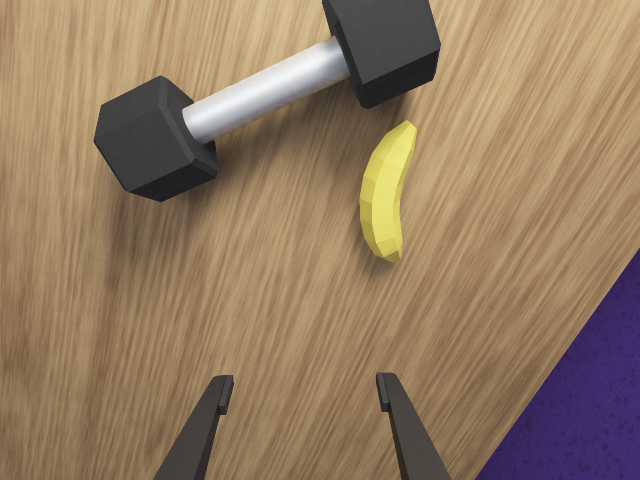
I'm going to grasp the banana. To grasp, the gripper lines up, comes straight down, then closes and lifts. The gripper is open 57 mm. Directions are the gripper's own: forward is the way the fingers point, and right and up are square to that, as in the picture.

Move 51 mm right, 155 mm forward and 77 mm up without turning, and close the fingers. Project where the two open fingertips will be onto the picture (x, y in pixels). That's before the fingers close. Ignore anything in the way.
(339, 127) and (423, 126)

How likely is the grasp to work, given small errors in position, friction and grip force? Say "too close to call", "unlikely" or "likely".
unlikely

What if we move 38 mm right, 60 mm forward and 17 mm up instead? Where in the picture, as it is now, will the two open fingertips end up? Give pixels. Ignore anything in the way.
(324, 270) and (433, 268)

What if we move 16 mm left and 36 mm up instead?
(180, 302) and (335, 299)
